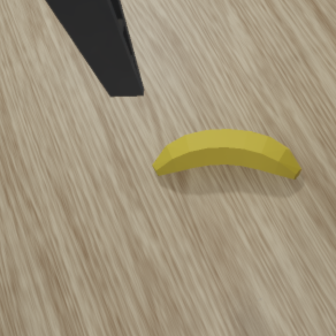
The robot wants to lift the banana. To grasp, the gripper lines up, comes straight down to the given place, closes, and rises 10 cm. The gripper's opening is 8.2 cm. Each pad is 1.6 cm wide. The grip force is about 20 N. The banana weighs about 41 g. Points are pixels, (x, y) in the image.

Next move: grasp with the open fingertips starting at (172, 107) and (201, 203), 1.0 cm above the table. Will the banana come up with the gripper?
Yes.
